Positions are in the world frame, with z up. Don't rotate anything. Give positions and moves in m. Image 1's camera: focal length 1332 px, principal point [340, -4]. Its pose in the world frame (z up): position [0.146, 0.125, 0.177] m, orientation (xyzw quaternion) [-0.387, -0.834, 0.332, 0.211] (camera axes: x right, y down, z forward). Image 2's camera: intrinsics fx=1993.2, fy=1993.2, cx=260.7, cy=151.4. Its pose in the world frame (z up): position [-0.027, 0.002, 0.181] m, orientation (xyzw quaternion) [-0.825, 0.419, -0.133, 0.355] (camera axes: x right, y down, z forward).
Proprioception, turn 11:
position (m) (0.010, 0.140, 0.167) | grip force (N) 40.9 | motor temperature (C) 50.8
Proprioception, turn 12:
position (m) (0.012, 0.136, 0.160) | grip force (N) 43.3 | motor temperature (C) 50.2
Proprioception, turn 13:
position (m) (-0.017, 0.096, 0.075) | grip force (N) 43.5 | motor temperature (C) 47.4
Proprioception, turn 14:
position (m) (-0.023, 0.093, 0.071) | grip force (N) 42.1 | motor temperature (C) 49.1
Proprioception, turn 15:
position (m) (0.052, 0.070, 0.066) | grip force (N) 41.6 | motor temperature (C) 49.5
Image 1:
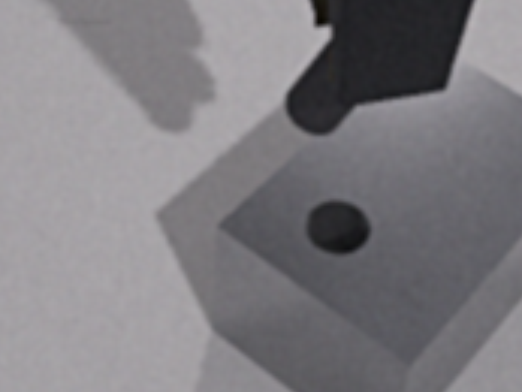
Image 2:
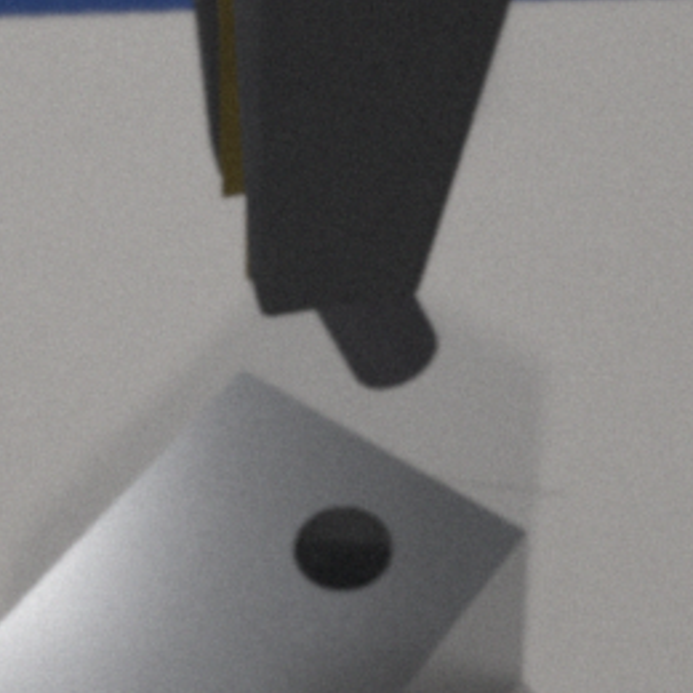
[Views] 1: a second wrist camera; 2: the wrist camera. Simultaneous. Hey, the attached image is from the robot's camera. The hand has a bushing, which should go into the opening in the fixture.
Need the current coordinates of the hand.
(0.052, 0.070, 0.066)
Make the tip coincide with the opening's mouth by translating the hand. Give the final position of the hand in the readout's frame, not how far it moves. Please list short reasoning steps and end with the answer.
Now at (0.052, 0.070, 0.066)
Move by (-0.004, 0.004, -0.026)
x: 0.052 - 0.004 = 0.048
y: 0.070 + 0.004 = 0.074
z: 0.066 - 0.026 = 0.040
Answer: (0.048, 0.074, 0.040)
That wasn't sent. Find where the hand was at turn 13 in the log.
(-0.017, 0.096, 0.075)
